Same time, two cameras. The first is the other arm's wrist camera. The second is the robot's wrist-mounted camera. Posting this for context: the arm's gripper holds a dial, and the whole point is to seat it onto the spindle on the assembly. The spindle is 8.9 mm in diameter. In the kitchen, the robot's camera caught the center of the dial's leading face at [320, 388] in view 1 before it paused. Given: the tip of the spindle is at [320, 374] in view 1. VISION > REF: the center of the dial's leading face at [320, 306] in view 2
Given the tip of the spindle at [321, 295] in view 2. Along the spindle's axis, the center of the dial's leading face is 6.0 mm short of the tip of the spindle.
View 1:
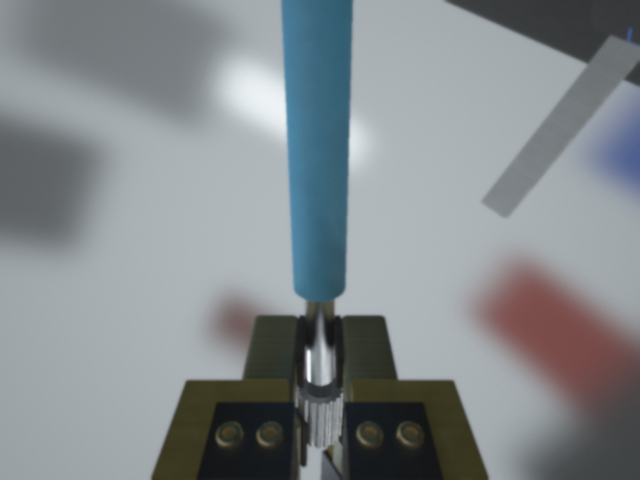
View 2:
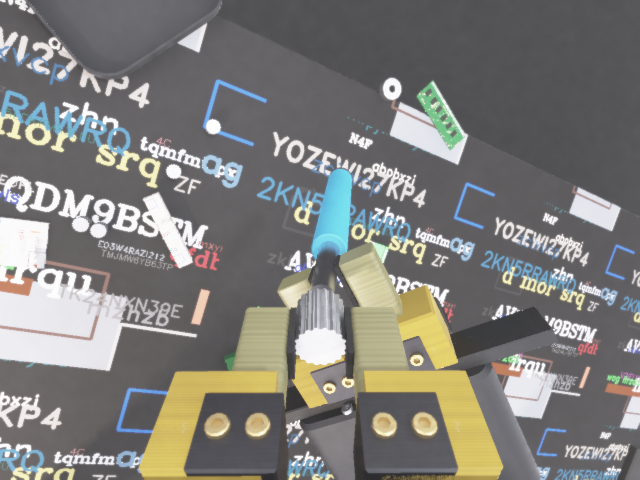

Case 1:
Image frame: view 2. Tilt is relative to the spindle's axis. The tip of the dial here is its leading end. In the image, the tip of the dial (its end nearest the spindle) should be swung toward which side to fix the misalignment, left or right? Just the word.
right

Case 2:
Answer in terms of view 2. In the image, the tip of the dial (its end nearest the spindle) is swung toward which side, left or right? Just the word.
left

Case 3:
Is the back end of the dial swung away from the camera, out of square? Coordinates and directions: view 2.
Yes

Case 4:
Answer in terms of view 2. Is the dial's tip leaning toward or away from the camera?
It's leaning toward the camera.

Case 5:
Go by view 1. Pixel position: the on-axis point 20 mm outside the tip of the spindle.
[320, 418]

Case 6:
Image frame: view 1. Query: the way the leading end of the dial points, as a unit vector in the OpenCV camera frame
[0.03, -0.95, -0.31]

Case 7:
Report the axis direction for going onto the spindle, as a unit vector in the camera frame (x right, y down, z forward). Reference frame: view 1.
[-0.01, -0.90, -0.43]

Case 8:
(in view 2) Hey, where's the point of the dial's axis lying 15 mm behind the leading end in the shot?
[320, 341]

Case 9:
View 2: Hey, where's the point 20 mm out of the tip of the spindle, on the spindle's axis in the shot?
[315, 334]

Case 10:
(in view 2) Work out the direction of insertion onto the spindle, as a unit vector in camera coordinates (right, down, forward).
[0.09, -0.43, 0.90]

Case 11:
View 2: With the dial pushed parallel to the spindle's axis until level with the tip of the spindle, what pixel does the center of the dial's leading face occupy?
[321, 295]

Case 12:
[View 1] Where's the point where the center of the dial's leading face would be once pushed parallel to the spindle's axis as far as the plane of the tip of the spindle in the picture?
[320, 374]
